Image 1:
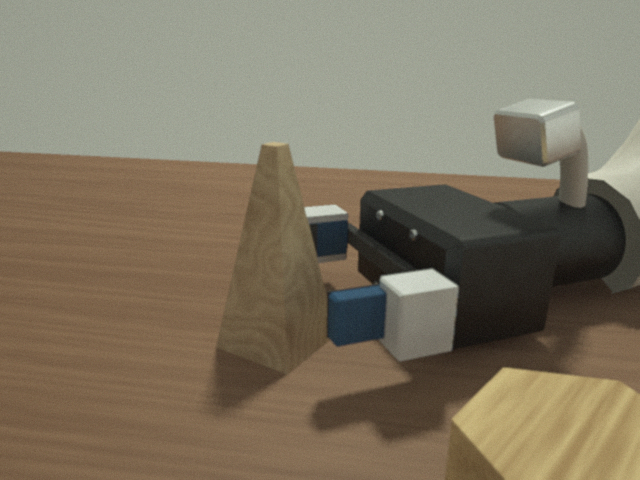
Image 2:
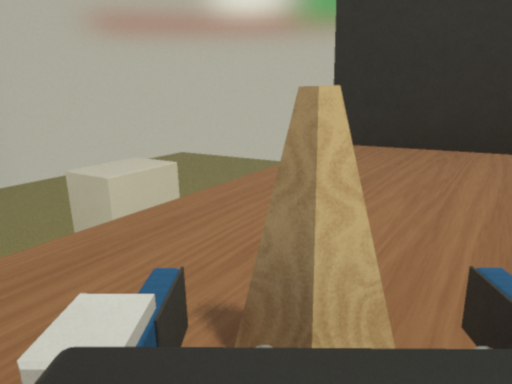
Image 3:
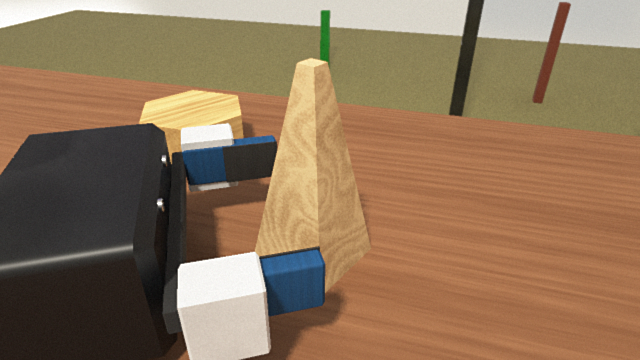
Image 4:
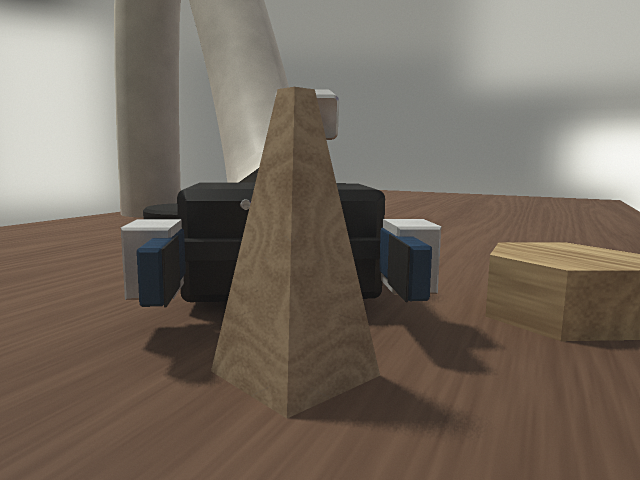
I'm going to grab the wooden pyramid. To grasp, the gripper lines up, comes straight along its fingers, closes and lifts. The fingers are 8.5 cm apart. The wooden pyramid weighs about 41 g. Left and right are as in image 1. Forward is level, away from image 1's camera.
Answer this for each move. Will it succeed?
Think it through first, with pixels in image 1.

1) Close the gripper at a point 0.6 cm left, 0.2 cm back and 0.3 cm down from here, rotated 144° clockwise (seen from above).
Open fingertips: [214, 264] and [360, 307]
Their height above the table: 2.9 cm
Way in: clear.
The fingers overlap it by 2.1 cm from their tips.
Width at the pads: 3.4 cm
Once gripped, the pads press on it about 10° from head-on.
Weight: about 41 g
Center of mass: [276, 285]
The pads can hold that.
Answer: Yes.
